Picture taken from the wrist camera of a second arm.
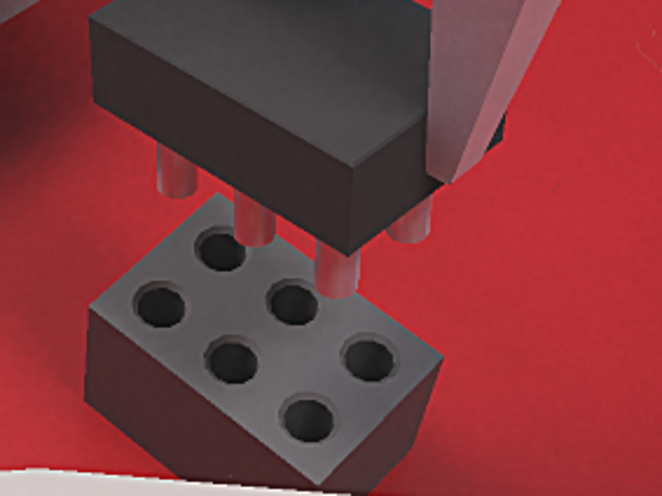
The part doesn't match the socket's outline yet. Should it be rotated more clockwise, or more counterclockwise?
It should be rotated more counterclockwise.
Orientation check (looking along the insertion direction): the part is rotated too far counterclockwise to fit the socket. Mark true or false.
False
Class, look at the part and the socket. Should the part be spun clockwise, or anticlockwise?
anticlockwise
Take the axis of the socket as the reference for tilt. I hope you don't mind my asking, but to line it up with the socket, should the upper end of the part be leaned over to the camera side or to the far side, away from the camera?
Camera side
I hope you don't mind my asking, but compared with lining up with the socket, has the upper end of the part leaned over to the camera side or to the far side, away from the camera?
Far side
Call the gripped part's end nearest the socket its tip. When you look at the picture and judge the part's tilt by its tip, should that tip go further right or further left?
The tip should go further left.
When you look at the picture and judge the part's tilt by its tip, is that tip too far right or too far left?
The tip is too far right.
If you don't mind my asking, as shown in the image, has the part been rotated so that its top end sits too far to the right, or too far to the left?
Its top end sits 6.9° too far to the left.
